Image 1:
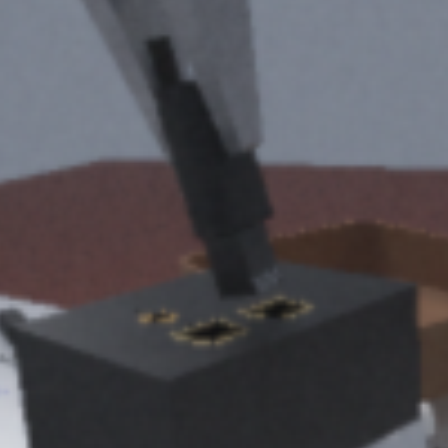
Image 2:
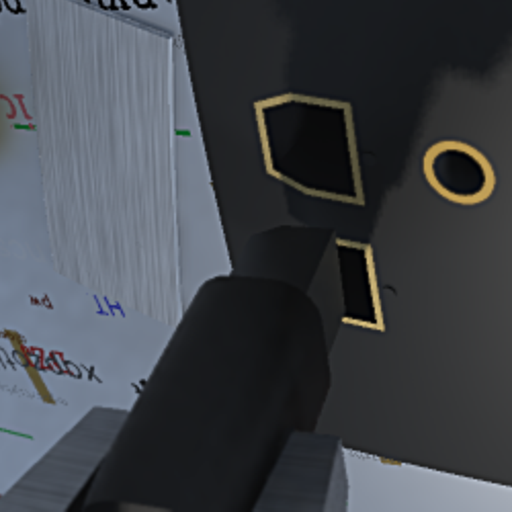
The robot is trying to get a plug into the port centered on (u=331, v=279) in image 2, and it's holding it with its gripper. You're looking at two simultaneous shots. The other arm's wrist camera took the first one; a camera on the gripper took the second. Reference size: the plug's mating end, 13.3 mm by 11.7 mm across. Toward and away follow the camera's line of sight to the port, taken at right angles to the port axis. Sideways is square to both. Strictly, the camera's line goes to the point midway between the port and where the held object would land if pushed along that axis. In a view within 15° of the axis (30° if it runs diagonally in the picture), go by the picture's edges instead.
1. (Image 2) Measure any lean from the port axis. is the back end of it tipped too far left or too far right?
right
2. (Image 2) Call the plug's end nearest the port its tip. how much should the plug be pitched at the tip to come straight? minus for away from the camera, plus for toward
+11.7°
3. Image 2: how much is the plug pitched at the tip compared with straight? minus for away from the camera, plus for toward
-11.7°
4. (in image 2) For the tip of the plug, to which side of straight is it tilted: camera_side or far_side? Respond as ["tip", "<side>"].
["tip", "far_side"]
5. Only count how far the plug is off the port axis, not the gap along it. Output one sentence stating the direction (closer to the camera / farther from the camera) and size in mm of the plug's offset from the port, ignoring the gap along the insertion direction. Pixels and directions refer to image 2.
The plug is 6.5 mm closer to the camera.
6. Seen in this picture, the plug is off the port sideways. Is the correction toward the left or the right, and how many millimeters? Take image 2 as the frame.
Toward the right, 4.7 mm
